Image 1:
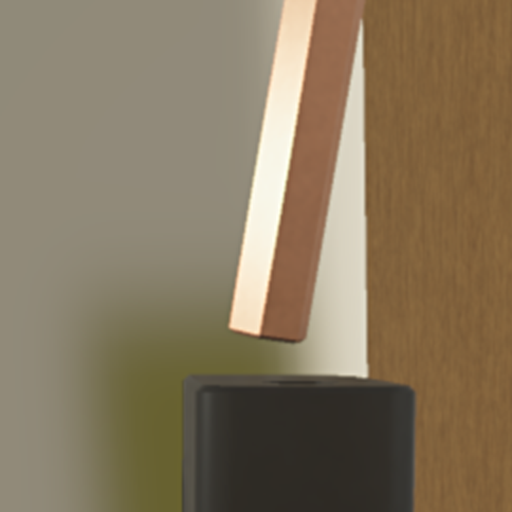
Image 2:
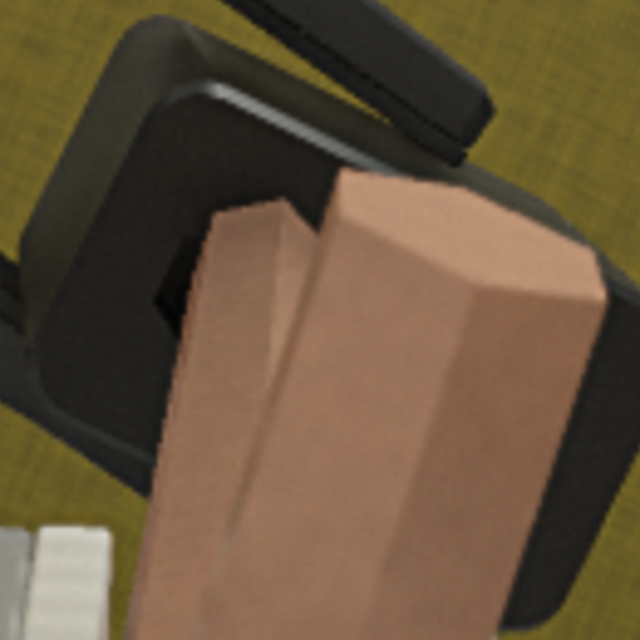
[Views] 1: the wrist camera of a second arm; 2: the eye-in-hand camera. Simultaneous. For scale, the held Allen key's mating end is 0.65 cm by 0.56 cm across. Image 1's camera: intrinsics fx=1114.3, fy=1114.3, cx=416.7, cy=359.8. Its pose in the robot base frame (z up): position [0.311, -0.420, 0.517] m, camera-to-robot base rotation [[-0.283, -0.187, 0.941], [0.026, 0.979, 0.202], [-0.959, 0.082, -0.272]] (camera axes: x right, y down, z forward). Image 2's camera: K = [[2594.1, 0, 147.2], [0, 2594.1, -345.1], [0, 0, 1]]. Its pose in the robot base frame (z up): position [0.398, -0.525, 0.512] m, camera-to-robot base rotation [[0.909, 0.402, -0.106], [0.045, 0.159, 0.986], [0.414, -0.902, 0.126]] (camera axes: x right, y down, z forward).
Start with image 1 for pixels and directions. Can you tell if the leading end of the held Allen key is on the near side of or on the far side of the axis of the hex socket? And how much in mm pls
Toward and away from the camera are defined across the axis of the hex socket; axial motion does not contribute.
0.1 mm to the near side
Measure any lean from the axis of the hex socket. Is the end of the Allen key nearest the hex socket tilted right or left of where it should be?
left
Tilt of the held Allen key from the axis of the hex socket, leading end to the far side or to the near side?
far side
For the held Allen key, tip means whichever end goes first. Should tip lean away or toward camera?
toward
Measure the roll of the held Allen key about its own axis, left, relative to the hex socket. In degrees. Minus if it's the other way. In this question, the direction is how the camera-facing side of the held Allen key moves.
-9.7
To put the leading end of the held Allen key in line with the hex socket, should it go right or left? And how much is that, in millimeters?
2.7 mm right
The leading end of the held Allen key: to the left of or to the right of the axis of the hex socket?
left
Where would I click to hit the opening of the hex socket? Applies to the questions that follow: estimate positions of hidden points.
x=301, y=382
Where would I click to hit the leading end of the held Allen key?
x=268, y=337
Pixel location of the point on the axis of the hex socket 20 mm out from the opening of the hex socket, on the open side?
x=304, y=138
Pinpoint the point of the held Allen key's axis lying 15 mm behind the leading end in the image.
x=299, y=155
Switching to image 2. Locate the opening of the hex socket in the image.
x=223, y=296
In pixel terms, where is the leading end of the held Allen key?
x=262, y=263
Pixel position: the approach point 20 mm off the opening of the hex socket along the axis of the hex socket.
x=274, y=418
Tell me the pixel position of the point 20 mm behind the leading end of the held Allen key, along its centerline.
x=244, y=429
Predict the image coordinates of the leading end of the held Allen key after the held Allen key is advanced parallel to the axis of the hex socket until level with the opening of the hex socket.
x=253, y=245
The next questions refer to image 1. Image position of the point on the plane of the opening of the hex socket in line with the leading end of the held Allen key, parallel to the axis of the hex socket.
x=267, y=382
